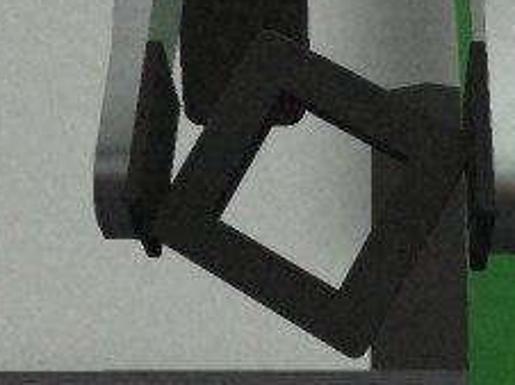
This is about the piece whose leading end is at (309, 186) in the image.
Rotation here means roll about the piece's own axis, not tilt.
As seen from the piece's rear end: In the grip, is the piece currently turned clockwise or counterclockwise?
Counterclockwise
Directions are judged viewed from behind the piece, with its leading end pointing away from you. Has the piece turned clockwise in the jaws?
No
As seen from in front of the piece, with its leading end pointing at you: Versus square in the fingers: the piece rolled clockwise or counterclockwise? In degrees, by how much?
28° clockwise
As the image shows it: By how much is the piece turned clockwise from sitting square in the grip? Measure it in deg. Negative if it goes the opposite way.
+28
